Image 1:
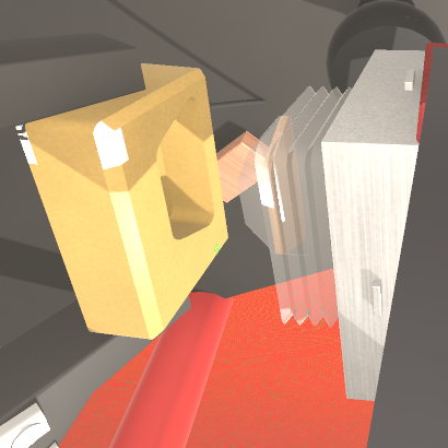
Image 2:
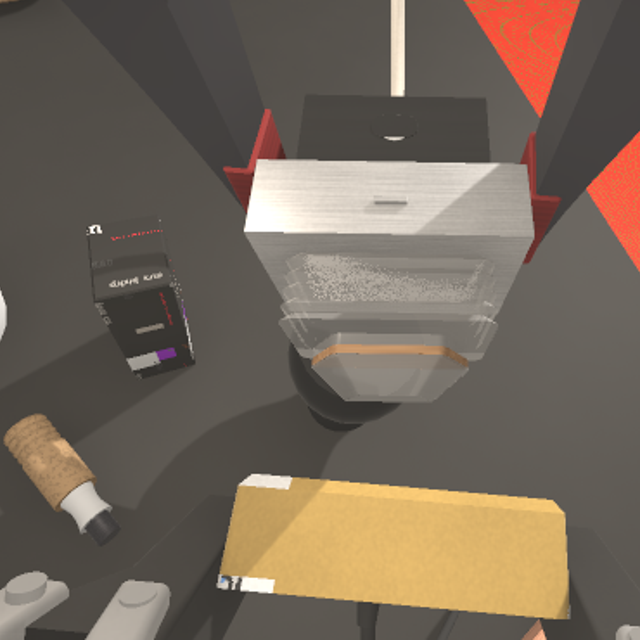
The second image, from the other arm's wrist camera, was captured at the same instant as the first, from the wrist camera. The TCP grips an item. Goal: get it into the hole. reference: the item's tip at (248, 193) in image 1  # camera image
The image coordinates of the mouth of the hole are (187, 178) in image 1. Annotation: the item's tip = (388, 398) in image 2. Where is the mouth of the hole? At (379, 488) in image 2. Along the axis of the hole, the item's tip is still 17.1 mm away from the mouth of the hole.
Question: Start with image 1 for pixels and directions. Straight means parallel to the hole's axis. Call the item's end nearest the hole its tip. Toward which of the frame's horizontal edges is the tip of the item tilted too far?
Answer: Toward the bottom edge
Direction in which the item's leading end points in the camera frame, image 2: [-0.01, 0.88, -0.47]
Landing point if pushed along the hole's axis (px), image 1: (179, 186)
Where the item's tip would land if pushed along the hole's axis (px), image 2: (379, 487)
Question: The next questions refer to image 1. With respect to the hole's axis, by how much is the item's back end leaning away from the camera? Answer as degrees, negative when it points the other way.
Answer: -3
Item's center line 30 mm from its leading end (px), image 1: (373, 199)
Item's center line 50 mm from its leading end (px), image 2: (394, 198)
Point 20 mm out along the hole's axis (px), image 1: (266, 186)
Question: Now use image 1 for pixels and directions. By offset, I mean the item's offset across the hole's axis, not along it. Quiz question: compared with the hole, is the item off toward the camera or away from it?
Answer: Toward it
